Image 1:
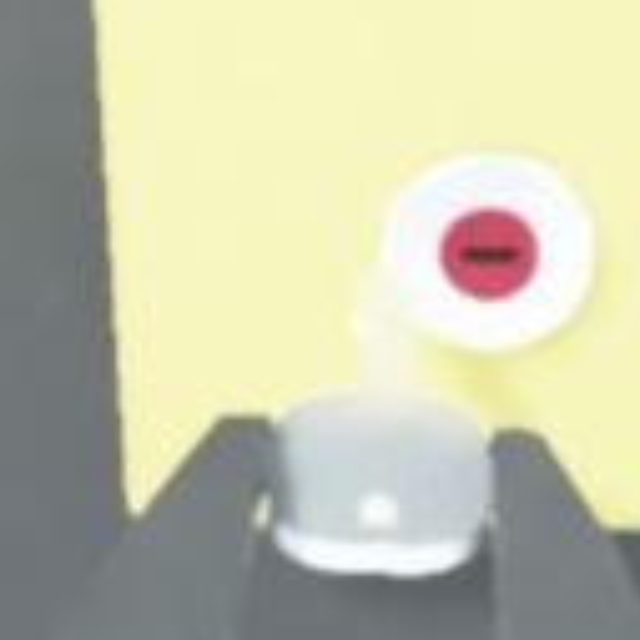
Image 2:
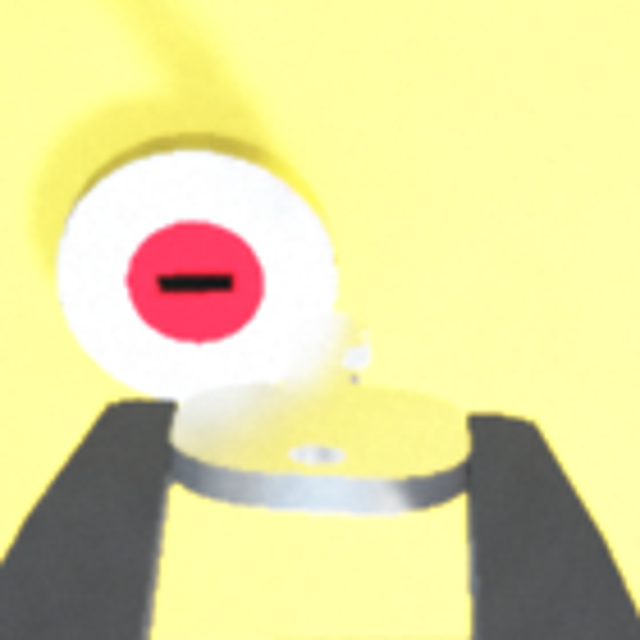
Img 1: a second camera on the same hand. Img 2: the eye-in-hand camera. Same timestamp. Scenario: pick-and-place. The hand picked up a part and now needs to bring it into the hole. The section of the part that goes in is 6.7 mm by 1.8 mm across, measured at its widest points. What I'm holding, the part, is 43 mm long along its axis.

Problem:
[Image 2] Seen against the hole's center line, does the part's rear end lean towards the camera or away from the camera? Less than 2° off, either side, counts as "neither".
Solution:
towards
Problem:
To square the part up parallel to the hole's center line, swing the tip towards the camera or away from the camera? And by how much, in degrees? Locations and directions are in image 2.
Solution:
towards, 12°
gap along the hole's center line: 7.0 mm
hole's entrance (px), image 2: [195, 283]
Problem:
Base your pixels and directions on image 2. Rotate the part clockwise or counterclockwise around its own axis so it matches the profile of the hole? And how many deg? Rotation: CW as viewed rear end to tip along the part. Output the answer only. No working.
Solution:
counterclockwise, 4°
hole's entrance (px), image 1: [489, 255]
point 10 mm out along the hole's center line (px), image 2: [188, 337]
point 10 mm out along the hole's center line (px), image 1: [492, 290]
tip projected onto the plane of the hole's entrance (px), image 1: [385, 251]
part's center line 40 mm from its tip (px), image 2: [316, 479]
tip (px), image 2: [333, 323]
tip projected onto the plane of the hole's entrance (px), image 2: [335, 286]
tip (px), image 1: [384, 275]
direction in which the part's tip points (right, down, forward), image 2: [0.05, -0.29, 0.96]
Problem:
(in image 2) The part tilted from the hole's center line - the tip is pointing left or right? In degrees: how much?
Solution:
right, 2°
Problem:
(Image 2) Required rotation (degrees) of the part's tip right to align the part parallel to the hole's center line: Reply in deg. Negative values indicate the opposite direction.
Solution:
-2
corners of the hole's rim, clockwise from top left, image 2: [155, 273], [234, 271], [235, 292], [157, 294]
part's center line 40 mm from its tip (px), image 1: [376, 533]
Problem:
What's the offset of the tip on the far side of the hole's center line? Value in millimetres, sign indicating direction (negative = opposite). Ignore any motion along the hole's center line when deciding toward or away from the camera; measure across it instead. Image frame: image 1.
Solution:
-0.6
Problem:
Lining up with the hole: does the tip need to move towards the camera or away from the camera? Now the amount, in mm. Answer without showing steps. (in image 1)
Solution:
away, 0.6 mm
